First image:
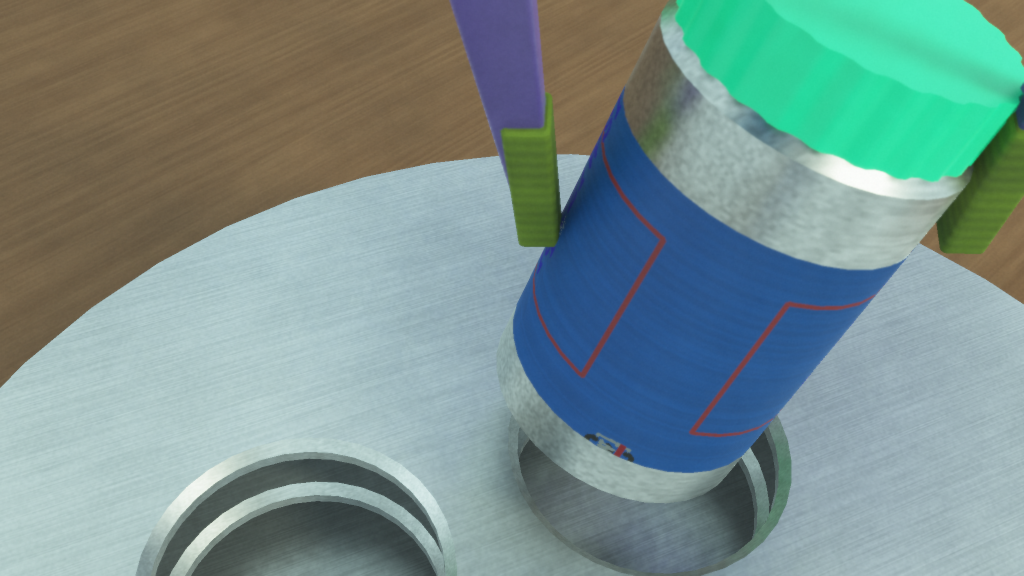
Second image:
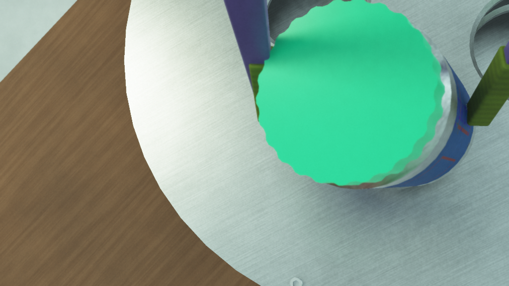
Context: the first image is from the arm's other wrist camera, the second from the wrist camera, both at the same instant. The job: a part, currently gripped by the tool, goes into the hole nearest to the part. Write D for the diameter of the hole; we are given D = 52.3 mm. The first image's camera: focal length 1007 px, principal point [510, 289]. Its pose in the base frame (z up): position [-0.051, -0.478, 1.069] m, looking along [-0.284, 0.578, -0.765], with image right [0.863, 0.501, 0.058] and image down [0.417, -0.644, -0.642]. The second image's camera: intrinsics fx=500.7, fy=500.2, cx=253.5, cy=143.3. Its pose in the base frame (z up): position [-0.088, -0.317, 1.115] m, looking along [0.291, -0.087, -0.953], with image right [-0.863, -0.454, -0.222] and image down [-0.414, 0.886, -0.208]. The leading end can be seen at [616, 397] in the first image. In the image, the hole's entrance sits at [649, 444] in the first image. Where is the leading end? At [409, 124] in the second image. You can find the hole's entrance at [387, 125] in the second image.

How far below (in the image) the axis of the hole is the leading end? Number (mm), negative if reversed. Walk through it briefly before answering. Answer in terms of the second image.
Leading end at [409, 124], hole at [387, 125]
Gap along the axis ≈ 11.3 mm
Pushed straight in, it lands at [407, 131]
Its miss has a component of 6.7 px down in the image
Scale that way ≈ 2.27 px/mm
Offset = 6.7 / 2.27 = 3.0 mm
Answer: 3.0
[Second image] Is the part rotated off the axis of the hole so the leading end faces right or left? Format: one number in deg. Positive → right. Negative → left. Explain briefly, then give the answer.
Leading end at [409, 124]
50 mm back along its center line: [377, 109]
If it were straight, that would be at [421, 85]
The difference has a component of 45.3 px left
At about 3.32 px/mm, that's 45.3 / 3.32 = 13.6 mm
Its rear end leans asin(13.6 / 50) = 16° that way, so its leading end points right
Answer: 16
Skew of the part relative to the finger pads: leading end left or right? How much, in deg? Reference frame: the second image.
23° right
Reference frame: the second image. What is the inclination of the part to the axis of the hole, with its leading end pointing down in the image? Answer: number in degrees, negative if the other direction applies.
-7
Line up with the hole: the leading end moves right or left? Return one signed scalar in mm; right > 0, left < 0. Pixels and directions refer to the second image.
-8.2
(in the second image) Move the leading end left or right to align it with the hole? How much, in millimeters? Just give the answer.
8.2 mm left
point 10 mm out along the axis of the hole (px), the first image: [658, 416]
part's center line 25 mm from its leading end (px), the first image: [673, 308]
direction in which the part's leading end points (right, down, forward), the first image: [-0.33, 0.69, 0.64]
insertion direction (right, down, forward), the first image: [-0.06, 0.64, 0.76]
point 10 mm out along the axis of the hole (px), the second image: [388, 119]
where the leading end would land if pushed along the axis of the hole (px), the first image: [608, 428]
